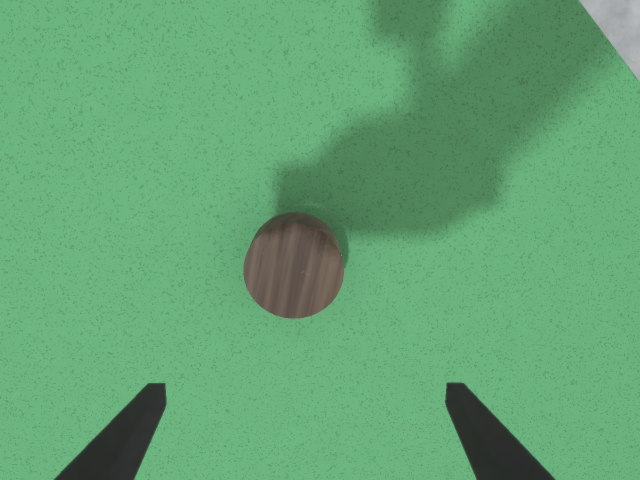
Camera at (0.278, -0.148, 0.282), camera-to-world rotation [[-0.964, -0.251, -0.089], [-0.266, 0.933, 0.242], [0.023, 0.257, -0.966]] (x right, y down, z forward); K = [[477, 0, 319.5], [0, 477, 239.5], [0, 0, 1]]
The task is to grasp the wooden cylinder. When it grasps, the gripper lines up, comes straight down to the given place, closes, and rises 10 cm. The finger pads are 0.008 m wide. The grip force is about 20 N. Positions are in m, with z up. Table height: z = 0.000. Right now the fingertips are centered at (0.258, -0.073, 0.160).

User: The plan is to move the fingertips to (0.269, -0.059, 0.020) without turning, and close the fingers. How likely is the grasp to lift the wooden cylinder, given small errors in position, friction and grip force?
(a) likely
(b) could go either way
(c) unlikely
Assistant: a

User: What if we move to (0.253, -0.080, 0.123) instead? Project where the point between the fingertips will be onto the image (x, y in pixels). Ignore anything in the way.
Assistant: (326, 321)
